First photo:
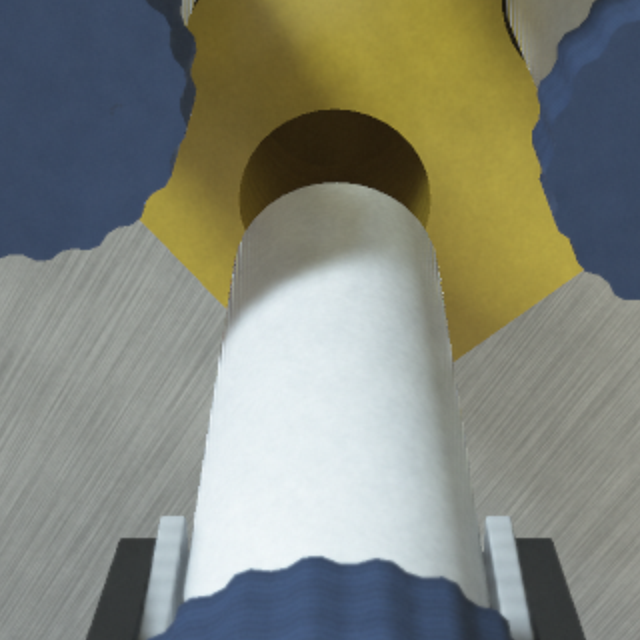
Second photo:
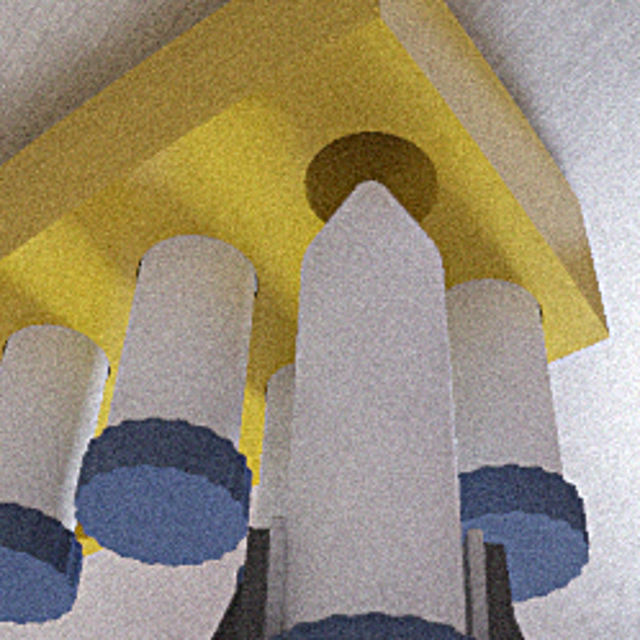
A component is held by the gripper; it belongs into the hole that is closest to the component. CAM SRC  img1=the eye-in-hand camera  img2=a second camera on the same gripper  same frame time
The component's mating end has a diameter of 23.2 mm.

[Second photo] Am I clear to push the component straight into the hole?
Yes. It's lined up and straight, so push it straight in.
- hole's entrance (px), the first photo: (334, 202)
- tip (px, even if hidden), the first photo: (336, 209)
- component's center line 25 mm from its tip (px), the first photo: (335, 295)
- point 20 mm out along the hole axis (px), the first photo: (335, 267)
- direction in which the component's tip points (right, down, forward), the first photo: [0.00, -0.50, 0.87]
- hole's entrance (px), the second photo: (371, 187)
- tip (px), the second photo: (370, 194)
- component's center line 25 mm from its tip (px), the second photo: (372, 288)
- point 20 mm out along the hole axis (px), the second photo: (372, 259)
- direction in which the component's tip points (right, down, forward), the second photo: [0.05, -0.79, 0.61]
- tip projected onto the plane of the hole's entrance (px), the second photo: (370, 186)
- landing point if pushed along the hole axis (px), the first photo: (335, 202)

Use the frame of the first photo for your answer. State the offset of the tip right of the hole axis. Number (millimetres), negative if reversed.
0
